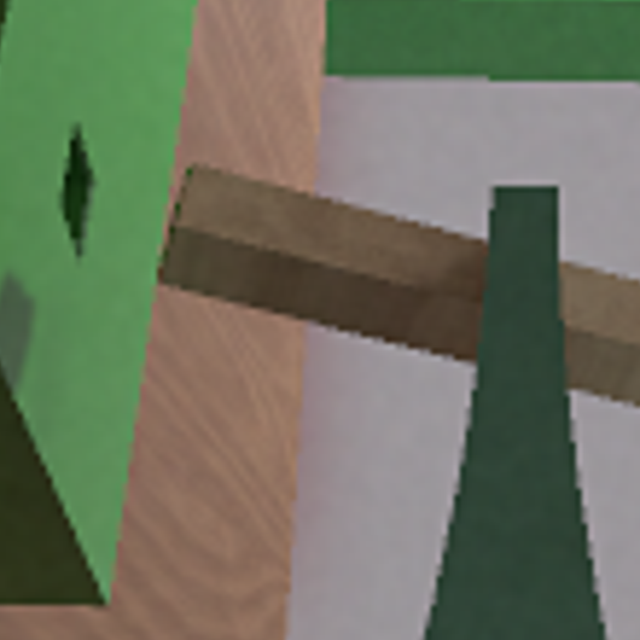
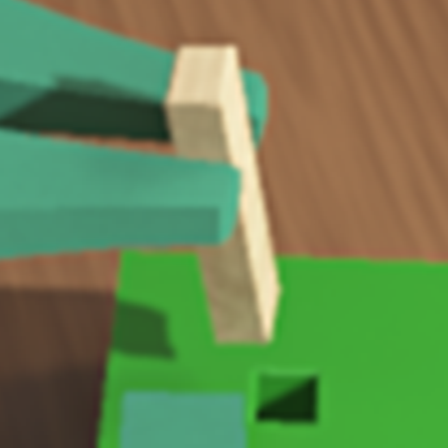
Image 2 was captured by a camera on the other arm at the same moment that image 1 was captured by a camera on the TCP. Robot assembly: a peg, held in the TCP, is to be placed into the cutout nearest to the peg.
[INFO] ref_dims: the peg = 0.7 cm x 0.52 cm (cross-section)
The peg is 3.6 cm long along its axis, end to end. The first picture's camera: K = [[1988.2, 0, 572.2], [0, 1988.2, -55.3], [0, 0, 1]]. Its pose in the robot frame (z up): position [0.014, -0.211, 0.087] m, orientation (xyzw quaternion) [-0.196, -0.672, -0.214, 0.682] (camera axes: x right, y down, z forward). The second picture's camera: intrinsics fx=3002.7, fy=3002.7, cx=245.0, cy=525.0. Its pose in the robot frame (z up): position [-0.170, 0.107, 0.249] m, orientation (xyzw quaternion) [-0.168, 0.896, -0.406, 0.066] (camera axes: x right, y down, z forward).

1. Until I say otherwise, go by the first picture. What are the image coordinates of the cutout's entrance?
(78,192)
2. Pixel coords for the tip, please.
(171,222)
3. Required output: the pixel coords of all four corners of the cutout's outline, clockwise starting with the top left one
(75,123), (94,183), (81,259), (61,202)
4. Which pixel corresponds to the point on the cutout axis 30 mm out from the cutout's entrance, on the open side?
(507,200)
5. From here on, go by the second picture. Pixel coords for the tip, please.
(247,317)
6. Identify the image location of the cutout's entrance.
(285,396)
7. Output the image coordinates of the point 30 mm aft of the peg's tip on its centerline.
(208,117)
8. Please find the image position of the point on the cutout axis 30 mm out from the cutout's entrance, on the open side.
(294,151)
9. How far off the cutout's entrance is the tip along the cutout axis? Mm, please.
7.4 mm
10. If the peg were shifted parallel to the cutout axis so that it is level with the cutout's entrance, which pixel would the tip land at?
(246,374)
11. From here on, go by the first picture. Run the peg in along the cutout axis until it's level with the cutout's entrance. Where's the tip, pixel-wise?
(60,220)
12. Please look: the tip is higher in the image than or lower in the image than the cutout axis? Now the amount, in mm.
lower, 1.9 mm
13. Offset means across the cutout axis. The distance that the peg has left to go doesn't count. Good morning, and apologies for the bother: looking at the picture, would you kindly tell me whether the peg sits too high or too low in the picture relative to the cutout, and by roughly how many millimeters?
Too low, by 1.9 mm
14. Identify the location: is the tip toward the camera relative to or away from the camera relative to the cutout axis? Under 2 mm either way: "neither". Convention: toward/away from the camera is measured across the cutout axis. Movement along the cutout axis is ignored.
toward
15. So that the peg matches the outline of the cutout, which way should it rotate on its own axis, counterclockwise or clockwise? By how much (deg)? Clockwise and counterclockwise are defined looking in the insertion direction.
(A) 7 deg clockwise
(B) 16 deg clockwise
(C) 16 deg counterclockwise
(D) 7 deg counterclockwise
D
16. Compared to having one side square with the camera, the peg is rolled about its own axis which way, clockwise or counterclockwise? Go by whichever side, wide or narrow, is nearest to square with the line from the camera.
clockwise
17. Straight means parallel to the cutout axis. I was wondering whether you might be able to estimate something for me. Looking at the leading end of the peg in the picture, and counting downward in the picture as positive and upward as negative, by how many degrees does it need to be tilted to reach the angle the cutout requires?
+14°
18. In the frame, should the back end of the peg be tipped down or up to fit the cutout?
up
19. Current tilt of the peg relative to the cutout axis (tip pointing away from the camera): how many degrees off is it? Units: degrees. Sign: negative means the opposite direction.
-9
